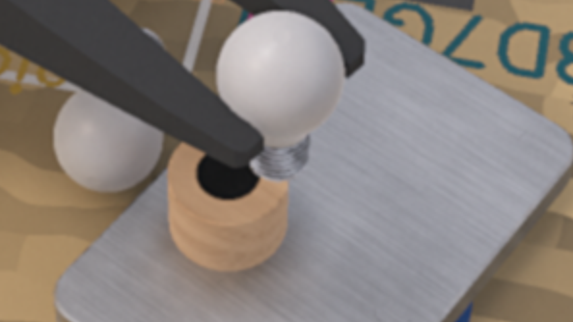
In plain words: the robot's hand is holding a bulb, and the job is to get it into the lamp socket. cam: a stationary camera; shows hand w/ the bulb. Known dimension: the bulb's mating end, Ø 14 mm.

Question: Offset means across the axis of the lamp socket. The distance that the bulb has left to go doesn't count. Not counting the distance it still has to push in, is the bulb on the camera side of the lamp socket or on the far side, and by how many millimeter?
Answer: On the camera side, 9 mm.
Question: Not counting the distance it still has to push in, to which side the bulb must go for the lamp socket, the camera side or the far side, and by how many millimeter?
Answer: To the far side, 9 mm.
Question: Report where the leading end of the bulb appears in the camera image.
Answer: [278, 157]
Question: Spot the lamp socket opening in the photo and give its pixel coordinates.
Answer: [228, 173]
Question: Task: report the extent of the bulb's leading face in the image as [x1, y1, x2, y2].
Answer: [248, 133, 308, 182]
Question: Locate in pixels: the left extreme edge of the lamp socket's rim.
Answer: [195, 172]
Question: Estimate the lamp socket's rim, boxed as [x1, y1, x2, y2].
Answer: [195, 146, 260, 200]
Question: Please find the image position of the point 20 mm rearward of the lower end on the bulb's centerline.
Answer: [279, 104]
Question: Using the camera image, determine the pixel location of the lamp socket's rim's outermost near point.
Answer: [227, 200]
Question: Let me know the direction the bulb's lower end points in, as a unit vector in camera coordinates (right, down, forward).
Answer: [0.00, 0.66, 0.75]
